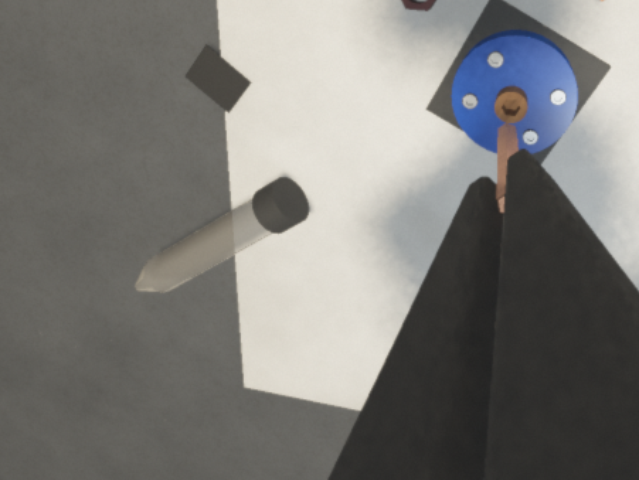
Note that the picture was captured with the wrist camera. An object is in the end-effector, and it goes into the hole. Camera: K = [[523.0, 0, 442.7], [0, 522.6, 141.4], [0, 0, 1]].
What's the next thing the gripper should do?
Swing the object's tail end 3 deg to the left, pivoting on its tip. Turn it 20 deg anticlockwise, as seen from its tail end. Shift the object 1 mm away from the viewer. Then slide it straight in.
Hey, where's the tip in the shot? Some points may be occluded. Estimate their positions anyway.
x=507, y=131
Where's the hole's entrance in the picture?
x=510, y=107
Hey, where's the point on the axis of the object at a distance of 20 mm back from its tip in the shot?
x=508, y=154
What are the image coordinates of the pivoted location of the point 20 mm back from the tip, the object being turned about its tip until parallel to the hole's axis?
x=504, y=154
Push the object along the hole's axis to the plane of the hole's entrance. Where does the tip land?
x=510, y=105
